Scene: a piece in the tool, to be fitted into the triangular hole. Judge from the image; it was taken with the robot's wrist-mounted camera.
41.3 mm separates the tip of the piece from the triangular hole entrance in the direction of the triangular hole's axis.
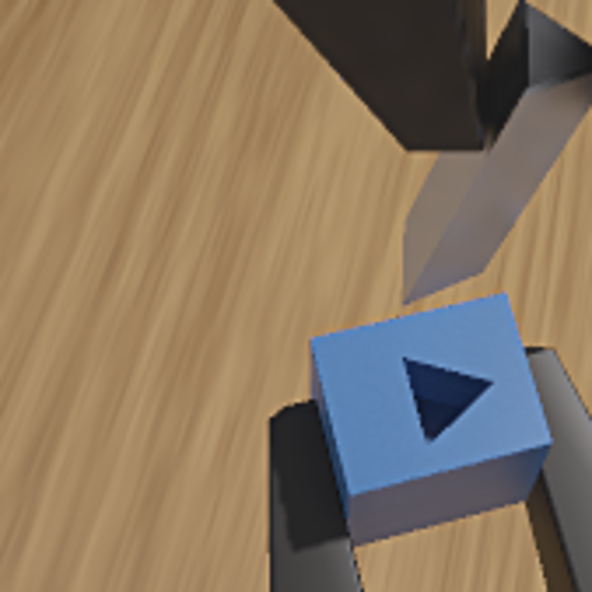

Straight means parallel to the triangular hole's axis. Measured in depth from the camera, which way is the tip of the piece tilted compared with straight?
Toward the camera
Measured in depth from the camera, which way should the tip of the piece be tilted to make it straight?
Away from the camera
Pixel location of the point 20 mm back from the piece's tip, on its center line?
[476, 186]
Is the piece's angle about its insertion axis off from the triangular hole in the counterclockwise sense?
No.
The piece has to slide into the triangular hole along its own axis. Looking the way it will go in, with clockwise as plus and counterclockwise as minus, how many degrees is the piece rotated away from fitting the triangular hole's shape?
+17°
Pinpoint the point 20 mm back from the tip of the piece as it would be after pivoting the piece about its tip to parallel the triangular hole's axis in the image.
[440, 192]
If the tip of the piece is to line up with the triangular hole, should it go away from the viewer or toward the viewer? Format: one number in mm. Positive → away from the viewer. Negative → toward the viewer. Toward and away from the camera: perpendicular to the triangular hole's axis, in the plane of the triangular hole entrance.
-0.5
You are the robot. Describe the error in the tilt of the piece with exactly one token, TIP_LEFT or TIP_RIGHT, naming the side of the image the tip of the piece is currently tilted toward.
TIP_LEFT
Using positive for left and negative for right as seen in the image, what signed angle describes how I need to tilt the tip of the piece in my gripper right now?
-10°
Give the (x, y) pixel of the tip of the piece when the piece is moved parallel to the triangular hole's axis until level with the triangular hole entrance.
[409, 386]
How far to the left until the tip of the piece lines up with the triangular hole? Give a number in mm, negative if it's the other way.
-4.5
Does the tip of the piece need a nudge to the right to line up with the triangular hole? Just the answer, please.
Yes
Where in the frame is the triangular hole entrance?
[441, 395]
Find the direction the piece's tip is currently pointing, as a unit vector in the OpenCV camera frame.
[-0.32, 0.45, 0.83]
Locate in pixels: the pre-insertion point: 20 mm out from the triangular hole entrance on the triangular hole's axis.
[452, 344]
